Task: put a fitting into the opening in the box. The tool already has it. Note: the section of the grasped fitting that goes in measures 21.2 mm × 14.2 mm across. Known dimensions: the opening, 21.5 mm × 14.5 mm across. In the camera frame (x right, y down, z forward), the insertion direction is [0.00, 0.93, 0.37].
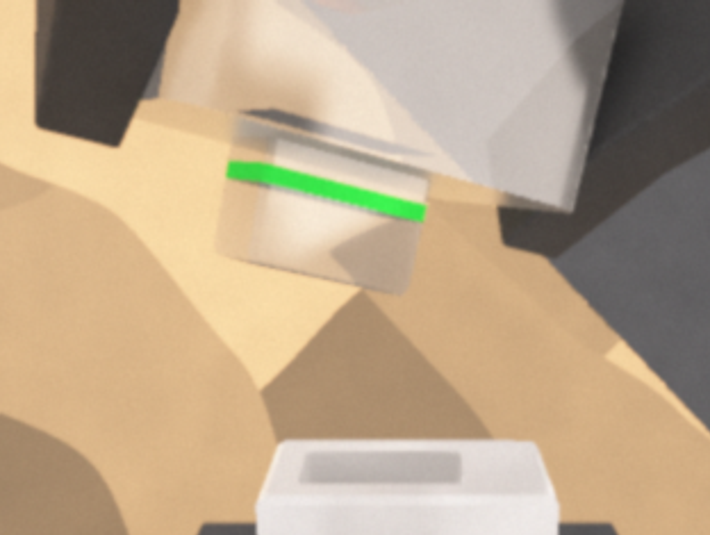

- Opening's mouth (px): (382, 466)
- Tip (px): (309, 275)
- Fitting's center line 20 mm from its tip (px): (342, 106)
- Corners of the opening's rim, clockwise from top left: (306, 451), (460, 451), (464, 484), (296, 484)
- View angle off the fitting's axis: 89 degrees
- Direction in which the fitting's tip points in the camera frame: [-0.21, 0.95, 0.23]
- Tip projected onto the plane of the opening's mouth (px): (315, 474)
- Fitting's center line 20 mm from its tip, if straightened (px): (304, 100)

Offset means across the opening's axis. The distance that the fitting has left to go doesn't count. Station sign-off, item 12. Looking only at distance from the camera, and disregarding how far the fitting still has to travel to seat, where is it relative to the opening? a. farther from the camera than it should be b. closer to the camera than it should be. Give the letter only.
b

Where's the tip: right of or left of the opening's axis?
Left

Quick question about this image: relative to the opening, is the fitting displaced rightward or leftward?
It's displaced leftward.

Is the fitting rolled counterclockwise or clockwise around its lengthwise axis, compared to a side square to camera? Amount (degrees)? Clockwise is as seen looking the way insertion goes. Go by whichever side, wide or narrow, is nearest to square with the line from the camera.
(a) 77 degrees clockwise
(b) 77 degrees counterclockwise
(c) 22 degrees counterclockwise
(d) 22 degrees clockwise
c

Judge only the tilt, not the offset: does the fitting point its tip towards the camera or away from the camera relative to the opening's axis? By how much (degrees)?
7 degrees towards

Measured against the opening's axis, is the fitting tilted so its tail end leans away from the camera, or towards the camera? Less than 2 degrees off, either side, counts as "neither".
Away

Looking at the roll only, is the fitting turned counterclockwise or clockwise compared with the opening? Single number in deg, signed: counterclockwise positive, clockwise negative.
+26

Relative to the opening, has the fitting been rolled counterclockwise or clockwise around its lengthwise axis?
Counterclockwise

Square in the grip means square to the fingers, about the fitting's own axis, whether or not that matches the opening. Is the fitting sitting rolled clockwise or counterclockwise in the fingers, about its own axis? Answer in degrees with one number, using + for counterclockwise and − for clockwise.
0

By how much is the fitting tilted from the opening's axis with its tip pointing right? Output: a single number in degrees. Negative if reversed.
-13
